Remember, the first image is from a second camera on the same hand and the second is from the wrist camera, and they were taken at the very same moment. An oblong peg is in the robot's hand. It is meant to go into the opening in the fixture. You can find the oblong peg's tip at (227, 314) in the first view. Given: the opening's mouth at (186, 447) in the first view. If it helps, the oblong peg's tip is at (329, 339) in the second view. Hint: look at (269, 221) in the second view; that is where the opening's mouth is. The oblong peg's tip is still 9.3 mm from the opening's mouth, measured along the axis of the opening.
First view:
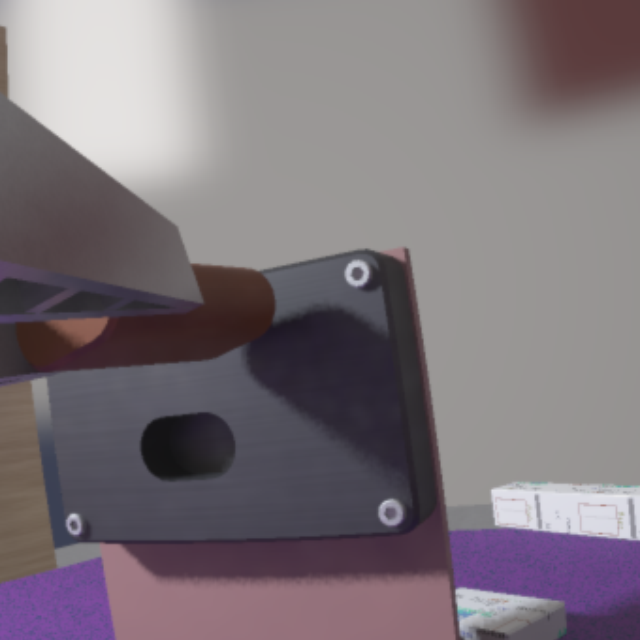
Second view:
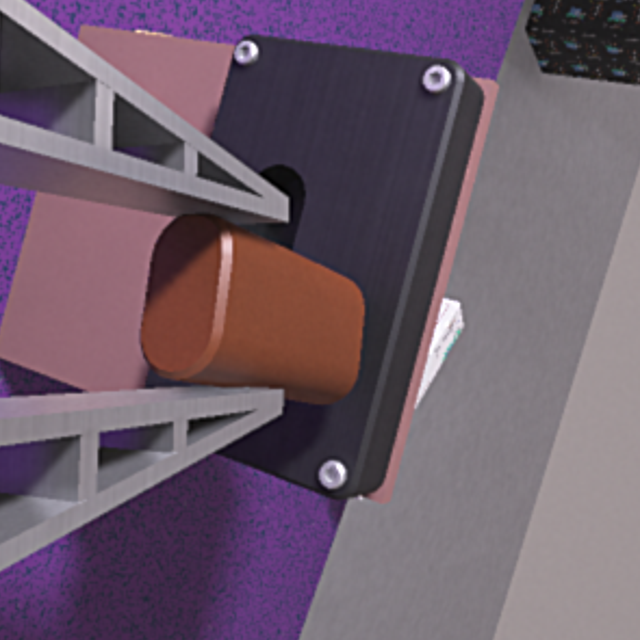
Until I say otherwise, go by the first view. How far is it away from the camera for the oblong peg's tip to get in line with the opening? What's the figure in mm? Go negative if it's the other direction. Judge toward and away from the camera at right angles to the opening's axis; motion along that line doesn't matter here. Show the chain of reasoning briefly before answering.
The first view: tip at (227, 314), opening at (186, 447)
The second view: tip at (329, 339), opening at (269, 221)
Let g be the gap along the axis, d the offset away from the first view's camera, and s the offset downward in the first view
s ≈ -29.0 mm
In the first view it looks -15.1 mm out along the axis: 0.56 g + 0.82 d + 0.11 s = -15.1
In the second view it looks 19.2 mm across the axis (down is positive): -1.0 d + 0.05 s = 19.2
Solving: g = 9.0 mm, d = -20.6 mm
Final answer: 20.6
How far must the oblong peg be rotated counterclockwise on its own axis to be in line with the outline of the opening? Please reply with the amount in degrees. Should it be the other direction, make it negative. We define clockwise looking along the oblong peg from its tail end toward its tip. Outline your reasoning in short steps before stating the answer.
Across its tip, its midline runs from (217, 286) to (237, 343)
Matched to the opening, that would run from (223, 284) to (231, 345)
So it's rolled about 13° counterclockwise
Final answer: -13
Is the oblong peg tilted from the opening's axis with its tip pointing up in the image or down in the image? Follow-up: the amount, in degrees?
0°
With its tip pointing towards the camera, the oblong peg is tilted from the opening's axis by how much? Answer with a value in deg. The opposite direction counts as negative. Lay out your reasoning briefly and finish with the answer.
Tip at (227, 314)
20 mm back along its center line: (168, 315)
If it were straight, that would be at (176, 312)
The difference has a component of 8.2 px away from the camera
At about 4.25 px/mm, that's 8.2 / 4.25 = 1.9 mm
Its tail end leans asin(1.9 / 20) = 5° that way, so its tip points towards the camera
Final answer: 5
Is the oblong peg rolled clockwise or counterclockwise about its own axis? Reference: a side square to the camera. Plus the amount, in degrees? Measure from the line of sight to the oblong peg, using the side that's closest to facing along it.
22° counterclockwise
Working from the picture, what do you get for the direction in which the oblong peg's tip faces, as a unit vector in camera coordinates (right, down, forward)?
[0.54, 0.02, 0.84]
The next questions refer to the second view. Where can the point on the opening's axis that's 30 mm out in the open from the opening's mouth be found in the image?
(185, 194)
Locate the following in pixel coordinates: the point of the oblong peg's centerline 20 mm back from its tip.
(279, 323)
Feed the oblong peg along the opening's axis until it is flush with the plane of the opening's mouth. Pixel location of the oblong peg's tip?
(350, 342)
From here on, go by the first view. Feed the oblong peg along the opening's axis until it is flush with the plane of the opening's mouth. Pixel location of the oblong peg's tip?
(247, 315)
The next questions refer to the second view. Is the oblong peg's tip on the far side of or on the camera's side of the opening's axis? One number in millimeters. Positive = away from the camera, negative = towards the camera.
-28.0
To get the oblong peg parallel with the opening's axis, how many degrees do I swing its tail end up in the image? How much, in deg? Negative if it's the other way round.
-6
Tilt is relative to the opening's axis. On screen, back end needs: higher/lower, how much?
Lower, 6°
